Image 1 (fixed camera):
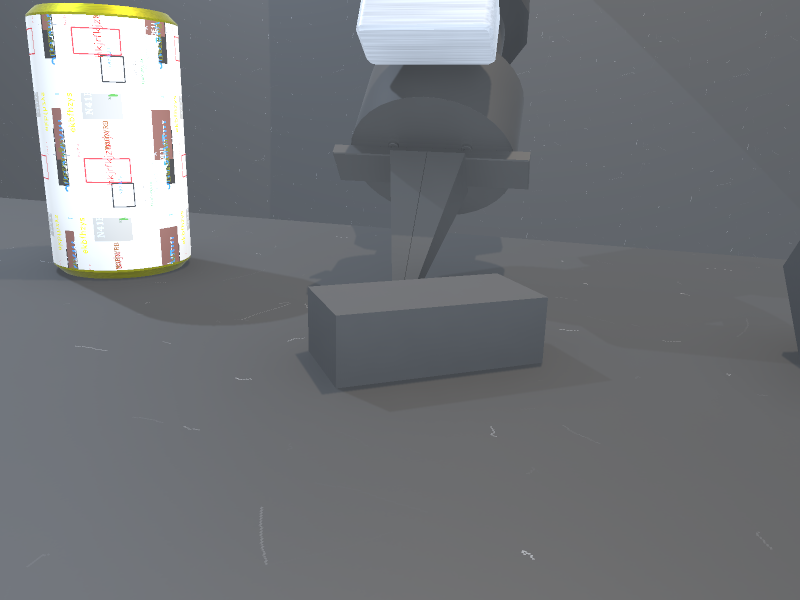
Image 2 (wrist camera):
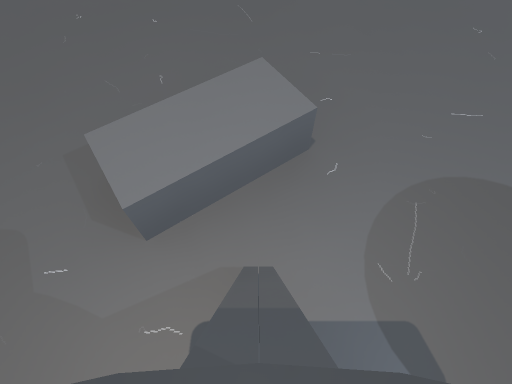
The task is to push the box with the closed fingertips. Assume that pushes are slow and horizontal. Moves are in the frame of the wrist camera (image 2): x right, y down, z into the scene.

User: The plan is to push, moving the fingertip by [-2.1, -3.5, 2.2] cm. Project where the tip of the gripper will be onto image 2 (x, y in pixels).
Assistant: [202, 165]

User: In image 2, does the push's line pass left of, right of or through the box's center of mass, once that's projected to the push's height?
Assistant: Left of it

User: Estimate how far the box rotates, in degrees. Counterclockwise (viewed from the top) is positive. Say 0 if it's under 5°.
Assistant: -15

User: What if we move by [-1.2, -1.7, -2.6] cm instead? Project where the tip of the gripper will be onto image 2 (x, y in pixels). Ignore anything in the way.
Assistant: [208, 226]

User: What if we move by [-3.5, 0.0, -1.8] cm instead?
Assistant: [122, 290]
